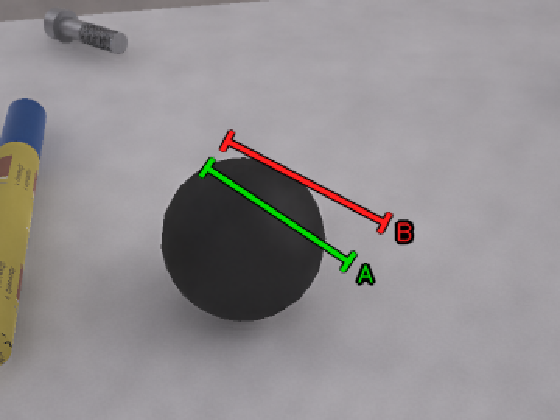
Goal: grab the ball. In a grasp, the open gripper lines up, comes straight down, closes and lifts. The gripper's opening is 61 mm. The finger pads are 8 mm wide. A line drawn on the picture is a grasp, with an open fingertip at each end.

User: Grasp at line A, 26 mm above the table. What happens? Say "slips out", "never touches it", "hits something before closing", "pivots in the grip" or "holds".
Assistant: holds
